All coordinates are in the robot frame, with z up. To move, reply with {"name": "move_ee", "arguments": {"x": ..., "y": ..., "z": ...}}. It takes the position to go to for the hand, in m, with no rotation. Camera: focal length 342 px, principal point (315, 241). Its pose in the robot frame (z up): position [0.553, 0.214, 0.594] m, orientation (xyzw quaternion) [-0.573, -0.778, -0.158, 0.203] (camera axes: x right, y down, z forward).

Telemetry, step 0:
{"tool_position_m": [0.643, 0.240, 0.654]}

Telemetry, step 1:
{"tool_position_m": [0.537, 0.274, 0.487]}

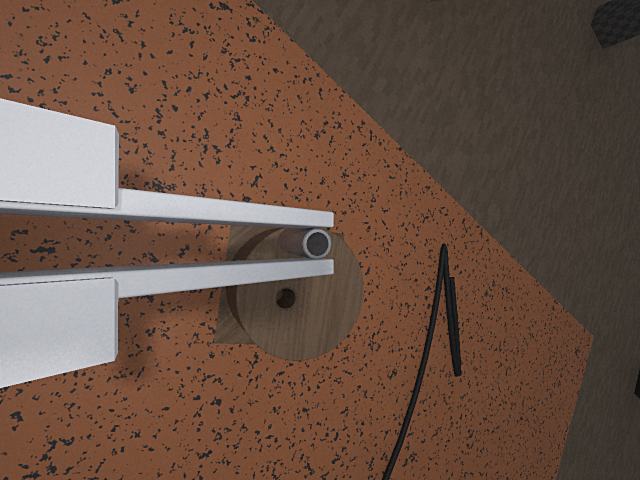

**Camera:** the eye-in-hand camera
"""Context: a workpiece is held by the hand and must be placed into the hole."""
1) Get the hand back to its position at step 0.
{"name": "move_ee", "arguments": {"x": 0.643, "y": 0.240, "z": 0.654}}
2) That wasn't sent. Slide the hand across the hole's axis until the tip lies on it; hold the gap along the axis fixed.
{"name": "move_ee", "arguments": {"x": 0.564, "y": 0.295, "z": 0.489}}
